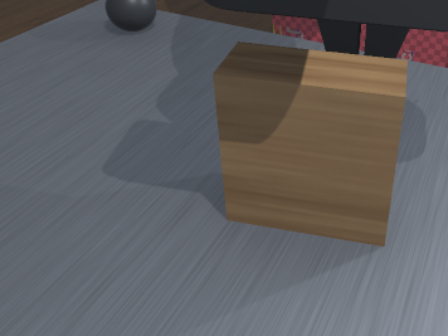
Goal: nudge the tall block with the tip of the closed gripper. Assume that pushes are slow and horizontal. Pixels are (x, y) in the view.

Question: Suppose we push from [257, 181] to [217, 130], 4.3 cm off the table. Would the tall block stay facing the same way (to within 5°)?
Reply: No
